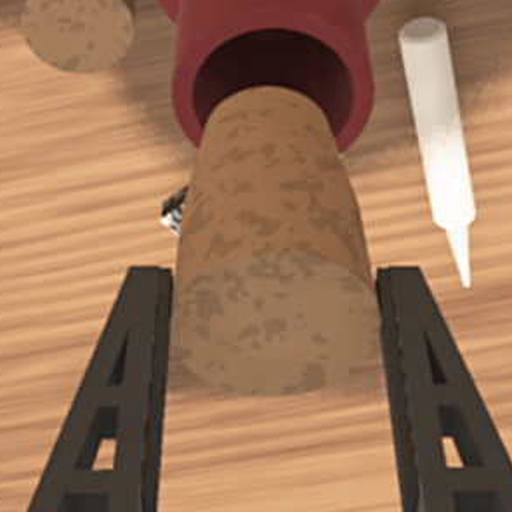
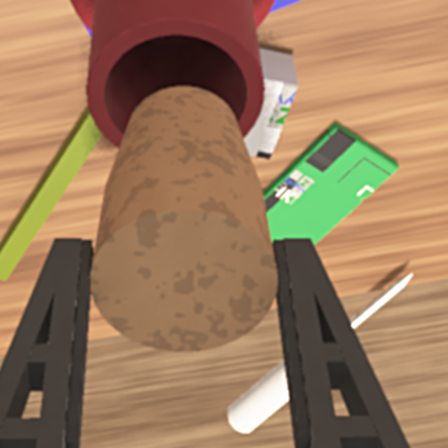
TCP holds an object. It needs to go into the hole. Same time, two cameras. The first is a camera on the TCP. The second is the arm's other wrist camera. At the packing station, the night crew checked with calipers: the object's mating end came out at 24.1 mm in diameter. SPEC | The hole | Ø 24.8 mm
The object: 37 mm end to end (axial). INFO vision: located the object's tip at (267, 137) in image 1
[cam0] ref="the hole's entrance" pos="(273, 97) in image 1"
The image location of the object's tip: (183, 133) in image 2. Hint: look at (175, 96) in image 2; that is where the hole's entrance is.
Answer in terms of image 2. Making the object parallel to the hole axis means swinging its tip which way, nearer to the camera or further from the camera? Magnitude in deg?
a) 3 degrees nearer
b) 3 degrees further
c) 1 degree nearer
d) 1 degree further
a

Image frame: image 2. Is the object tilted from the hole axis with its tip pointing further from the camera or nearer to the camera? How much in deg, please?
3 degrees further

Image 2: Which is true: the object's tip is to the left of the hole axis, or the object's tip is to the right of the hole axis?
right

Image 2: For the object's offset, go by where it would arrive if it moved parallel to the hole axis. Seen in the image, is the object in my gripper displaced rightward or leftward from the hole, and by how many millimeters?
Rightward, 1 mm

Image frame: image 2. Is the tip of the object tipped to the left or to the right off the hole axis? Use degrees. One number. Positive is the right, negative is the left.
1
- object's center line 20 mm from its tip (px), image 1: (271, 232)
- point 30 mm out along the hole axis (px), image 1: (277, 224)
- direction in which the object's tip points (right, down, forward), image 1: [-0.04, -0.62, 0.78]
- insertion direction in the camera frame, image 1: [-0.02, -0.58, 0.81]
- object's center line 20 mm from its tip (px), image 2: (183, 207)
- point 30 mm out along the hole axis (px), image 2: (178, 208)
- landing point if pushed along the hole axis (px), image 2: (181, 97)
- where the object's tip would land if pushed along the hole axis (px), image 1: (266, 96)

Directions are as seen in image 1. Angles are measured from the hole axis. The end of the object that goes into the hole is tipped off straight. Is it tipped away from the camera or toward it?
toward
